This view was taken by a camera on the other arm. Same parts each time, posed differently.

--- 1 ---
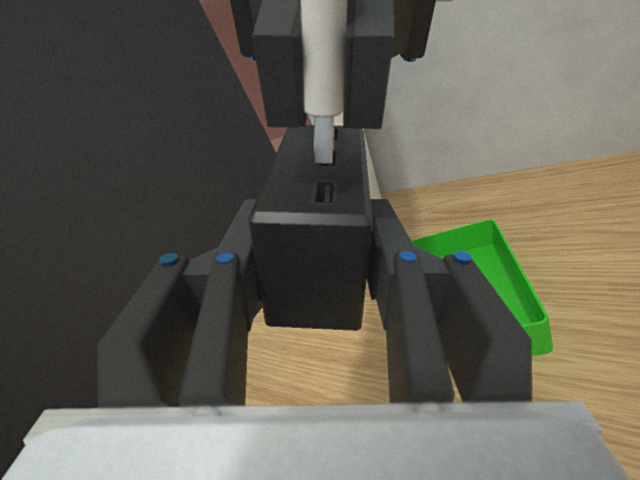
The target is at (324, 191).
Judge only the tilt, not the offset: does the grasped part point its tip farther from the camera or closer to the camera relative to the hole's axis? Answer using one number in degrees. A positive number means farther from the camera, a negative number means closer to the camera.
0

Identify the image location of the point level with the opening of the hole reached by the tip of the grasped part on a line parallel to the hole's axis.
(324, 191)

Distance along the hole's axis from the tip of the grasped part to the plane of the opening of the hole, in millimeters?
11.5 mm

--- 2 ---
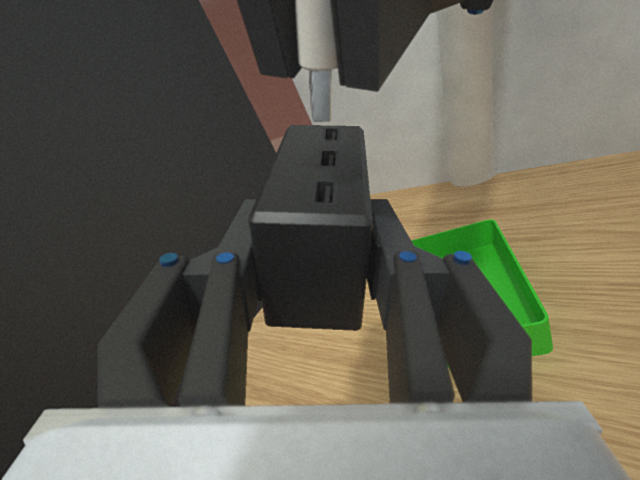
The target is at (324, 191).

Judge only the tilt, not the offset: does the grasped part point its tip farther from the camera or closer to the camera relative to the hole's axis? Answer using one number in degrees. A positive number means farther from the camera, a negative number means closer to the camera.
+6

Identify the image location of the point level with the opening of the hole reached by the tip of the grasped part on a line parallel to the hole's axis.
(320, 188)

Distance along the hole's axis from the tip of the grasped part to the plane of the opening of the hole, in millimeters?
22.1 mm

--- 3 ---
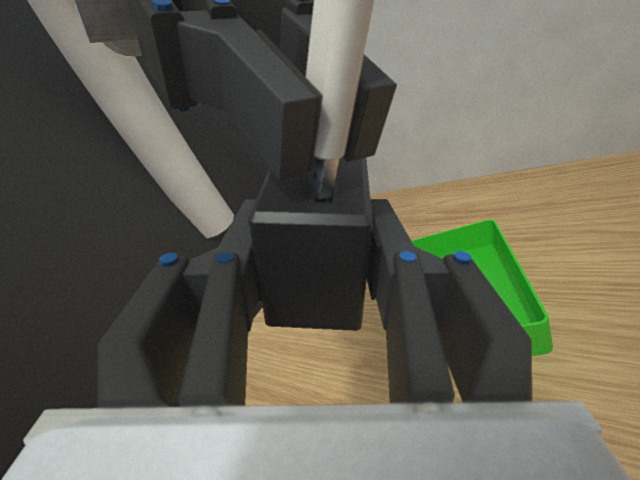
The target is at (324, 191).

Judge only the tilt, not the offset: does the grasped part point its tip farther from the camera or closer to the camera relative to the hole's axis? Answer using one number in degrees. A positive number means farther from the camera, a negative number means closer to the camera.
+1

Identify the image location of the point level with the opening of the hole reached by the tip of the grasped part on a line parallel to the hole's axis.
(315, 191)

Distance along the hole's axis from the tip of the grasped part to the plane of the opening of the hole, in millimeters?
1.2 mm

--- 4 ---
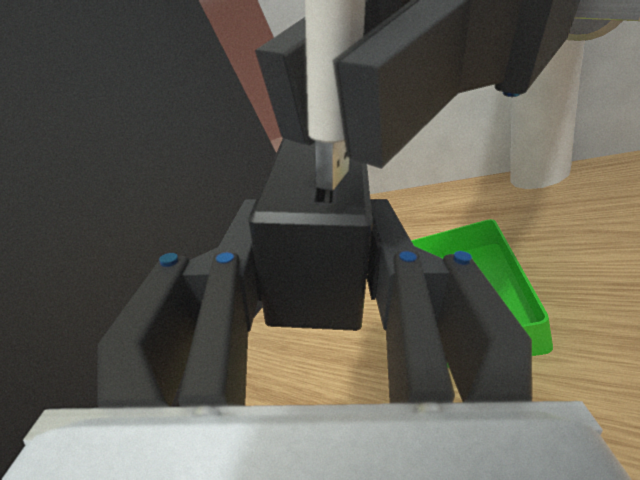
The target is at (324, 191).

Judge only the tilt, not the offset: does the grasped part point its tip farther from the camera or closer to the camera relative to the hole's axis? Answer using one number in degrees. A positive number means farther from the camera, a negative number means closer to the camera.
0

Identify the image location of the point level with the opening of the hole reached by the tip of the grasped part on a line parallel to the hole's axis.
(332, 208)

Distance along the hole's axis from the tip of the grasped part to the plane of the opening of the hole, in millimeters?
8.8 mm

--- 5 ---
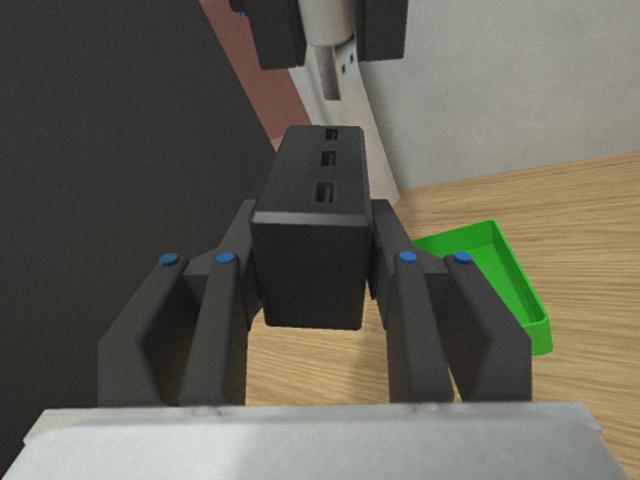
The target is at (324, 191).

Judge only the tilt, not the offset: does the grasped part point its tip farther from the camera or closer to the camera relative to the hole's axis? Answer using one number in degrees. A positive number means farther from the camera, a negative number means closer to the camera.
+12

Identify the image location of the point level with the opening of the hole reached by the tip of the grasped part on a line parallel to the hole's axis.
(339, 192)

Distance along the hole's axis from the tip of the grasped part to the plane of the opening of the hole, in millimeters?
28.5 mm

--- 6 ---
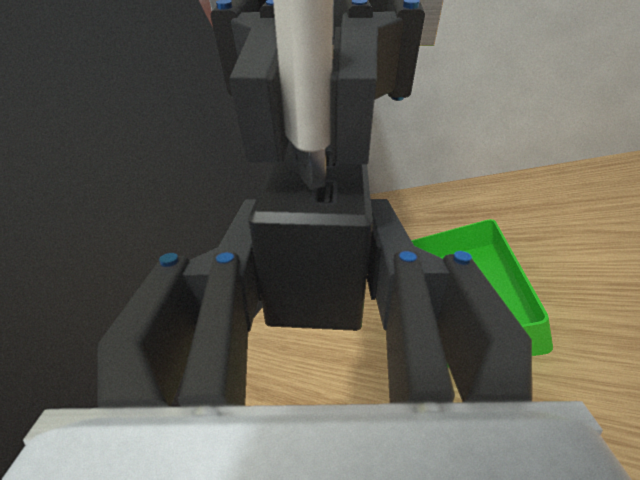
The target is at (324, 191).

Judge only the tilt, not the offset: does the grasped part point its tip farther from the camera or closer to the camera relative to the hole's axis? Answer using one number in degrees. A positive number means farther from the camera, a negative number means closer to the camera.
+8

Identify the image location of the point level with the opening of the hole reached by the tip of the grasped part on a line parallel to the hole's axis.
(309, 191)

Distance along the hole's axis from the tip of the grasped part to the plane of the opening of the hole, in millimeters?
4.6 mm

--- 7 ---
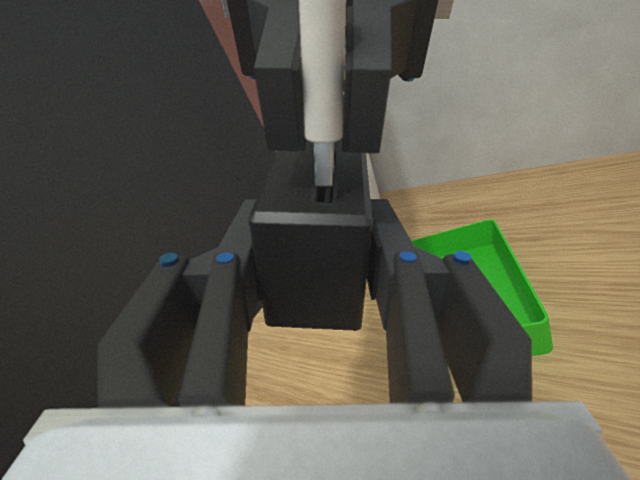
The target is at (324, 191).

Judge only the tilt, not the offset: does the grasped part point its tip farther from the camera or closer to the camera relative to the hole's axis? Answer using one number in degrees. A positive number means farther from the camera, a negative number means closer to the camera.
-1

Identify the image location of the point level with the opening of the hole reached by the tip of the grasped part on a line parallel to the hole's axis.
(324, 194)

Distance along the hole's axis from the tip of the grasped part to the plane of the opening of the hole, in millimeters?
5.7 mm

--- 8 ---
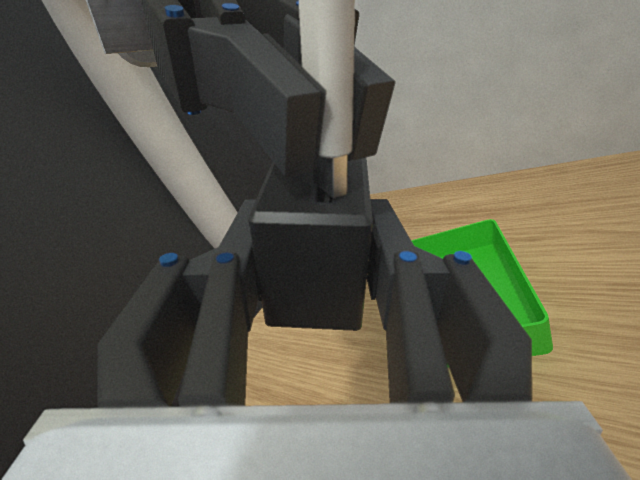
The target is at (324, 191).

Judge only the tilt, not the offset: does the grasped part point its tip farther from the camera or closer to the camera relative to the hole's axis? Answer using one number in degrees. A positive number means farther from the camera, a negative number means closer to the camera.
-2

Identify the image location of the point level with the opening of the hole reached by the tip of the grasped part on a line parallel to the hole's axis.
(329, 190)

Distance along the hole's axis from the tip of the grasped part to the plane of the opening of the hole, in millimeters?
0.8 mm
